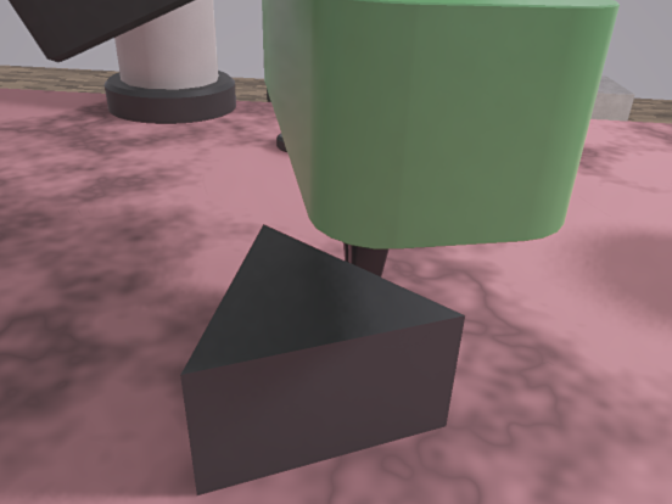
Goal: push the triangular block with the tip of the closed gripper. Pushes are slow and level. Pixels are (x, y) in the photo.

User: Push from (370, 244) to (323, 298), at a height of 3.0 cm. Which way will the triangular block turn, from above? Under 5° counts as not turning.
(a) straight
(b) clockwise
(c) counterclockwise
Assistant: a
